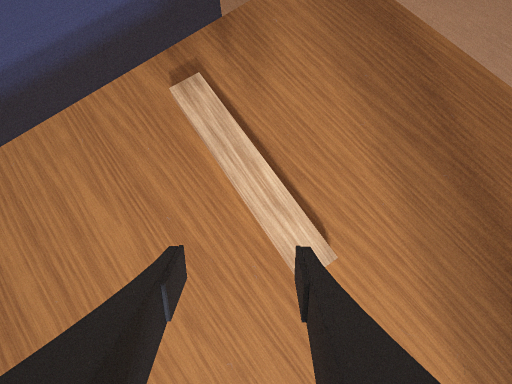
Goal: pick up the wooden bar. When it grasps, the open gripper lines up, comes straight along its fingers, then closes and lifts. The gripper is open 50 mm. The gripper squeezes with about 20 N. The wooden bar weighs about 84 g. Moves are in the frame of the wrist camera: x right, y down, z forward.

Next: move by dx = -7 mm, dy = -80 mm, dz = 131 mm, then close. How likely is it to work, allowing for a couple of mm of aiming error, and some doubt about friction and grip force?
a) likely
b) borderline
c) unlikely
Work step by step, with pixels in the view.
Open fingertips: (212, 138) and (267, 138)
Their height above the table: 27 mm
Way in: clear.
Between the pads: nothing. They close 5 mm short of it.
Answer: c

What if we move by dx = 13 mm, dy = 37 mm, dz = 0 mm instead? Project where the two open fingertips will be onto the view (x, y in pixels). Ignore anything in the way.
(213, 342) and (322, 342)

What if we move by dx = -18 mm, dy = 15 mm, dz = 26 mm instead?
(164, 277) and (255, 277)
